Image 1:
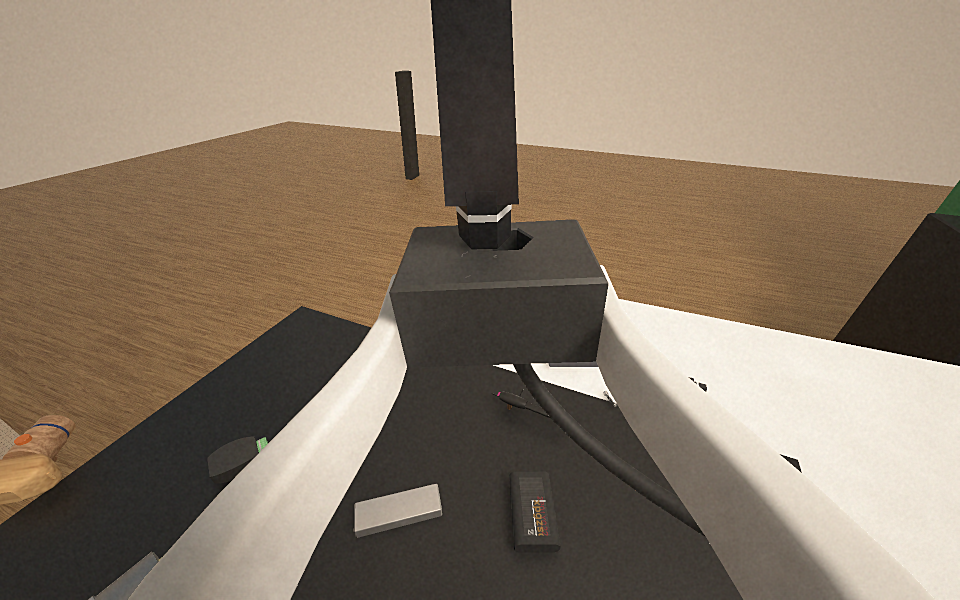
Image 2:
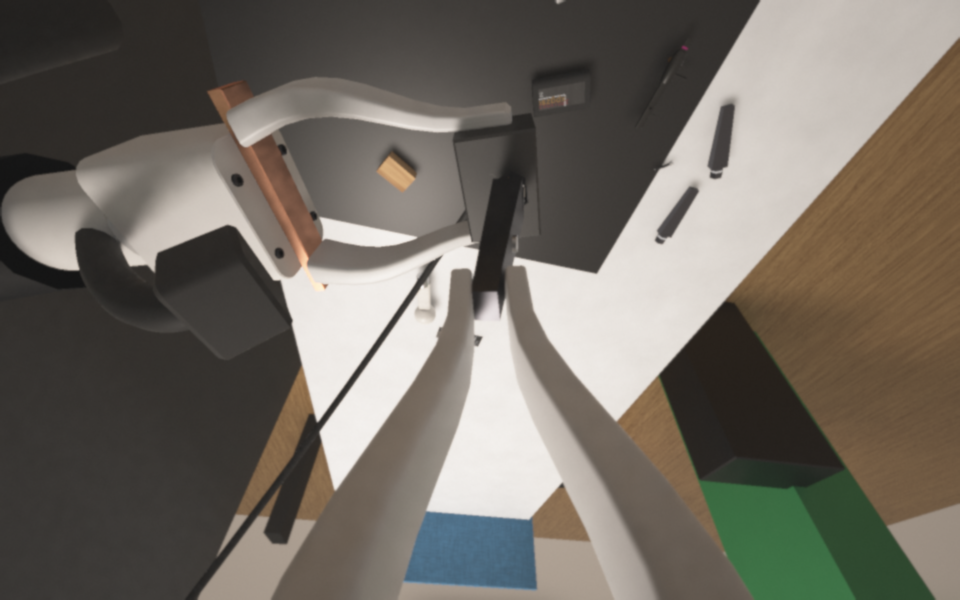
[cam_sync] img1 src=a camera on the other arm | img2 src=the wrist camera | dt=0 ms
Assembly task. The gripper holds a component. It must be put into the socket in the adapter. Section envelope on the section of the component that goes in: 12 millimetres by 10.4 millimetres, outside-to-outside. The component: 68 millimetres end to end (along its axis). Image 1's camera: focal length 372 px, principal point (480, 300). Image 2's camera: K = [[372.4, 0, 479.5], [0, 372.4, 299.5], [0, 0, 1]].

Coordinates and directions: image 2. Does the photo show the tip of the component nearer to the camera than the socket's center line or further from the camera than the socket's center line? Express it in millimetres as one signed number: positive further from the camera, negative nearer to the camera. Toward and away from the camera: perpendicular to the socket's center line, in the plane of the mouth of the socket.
-5
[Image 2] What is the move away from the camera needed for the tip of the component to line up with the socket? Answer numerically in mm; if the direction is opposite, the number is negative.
5
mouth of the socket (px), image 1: (505, 238)
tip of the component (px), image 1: (485, 236)
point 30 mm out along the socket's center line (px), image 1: (501, 92)
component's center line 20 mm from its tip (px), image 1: (480, 149)
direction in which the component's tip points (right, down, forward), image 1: [0.05, 0.74, 0.67]
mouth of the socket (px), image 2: (512, 196)
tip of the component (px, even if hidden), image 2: (511, 185)
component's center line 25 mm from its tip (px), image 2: (504, 218)
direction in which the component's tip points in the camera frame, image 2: [0.15, -0.65, 0.74]
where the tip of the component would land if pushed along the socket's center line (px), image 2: (511, 184)
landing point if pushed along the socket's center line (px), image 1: (485, 239)
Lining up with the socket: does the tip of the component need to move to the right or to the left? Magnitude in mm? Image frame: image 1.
5 mm right
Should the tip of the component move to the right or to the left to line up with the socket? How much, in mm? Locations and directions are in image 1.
5 mm right
